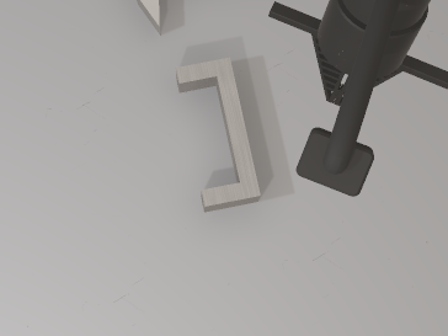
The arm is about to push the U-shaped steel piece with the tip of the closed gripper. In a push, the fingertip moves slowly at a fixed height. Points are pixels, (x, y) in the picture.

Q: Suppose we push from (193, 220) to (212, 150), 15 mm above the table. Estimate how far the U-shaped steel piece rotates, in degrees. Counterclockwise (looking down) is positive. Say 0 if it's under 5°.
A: 0
